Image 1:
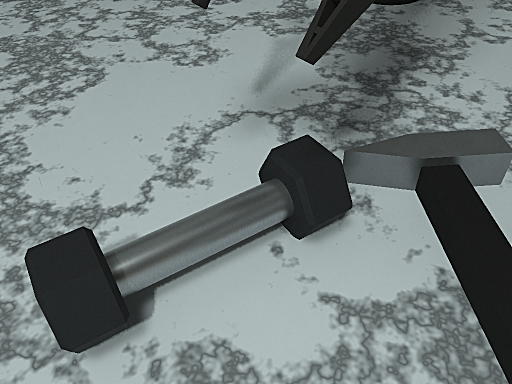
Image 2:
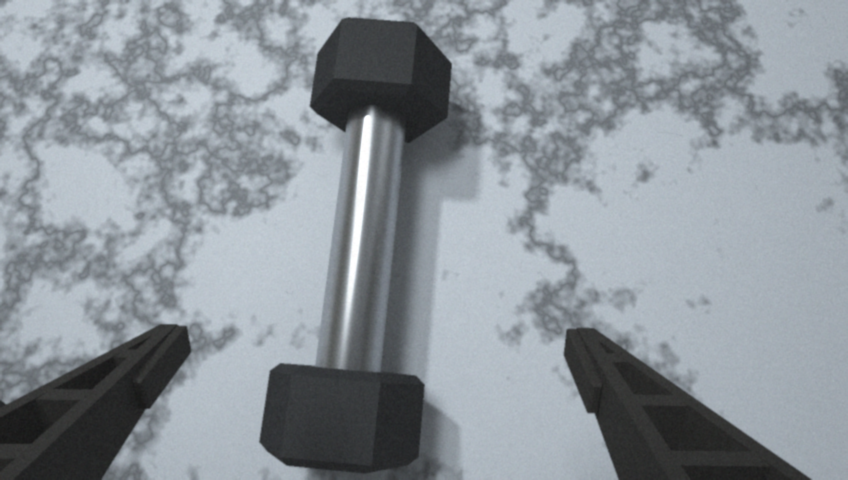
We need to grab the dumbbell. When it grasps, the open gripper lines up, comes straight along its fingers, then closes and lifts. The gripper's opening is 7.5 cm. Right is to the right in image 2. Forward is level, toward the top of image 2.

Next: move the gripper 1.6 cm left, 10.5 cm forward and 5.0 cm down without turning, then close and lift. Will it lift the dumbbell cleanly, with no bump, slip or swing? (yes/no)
no

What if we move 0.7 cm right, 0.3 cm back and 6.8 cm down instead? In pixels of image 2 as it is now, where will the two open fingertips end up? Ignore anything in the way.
[302, 360] and [534, 362]

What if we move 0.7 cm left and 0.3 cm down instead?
[162, 339] and [526, 343]

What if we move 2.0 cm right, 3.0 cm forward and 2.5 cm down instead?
[322, 227] and [612, 229]

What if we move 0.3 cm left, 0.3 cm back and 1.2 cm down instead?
[198, 355] and [537, 358]
